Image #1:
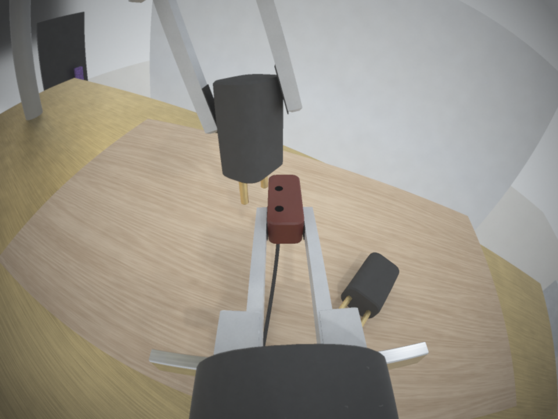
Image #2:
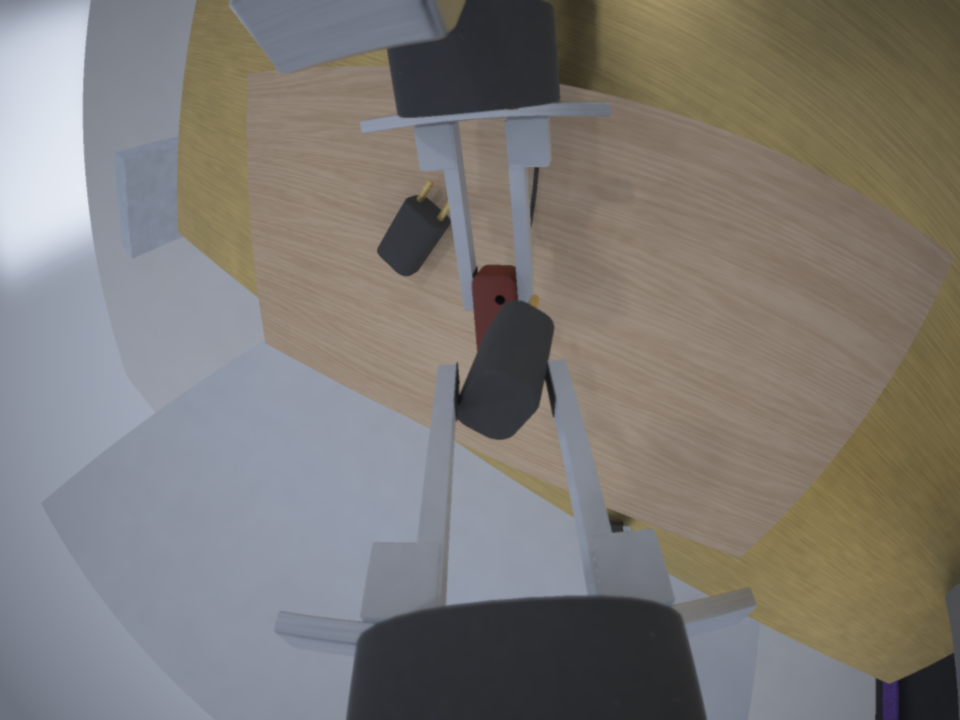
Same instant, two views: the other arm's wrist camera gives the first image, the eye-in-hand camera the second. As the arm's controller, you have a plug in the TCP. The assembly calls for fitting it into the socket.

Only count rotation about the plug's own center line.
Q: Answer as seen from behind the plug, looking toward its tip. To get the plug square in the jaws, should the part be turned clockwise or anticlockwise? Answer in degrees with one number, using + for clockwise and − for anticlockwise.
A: -29
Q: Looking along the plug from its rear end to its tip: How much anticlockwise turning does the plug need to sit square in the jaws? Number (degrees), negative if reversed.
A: 29
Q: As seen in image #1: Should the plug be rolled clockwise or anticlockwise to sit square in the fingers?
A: anticlockwise
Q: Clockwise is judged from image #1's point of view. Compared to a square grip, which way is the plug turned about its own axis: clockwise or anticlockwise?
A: clockwise
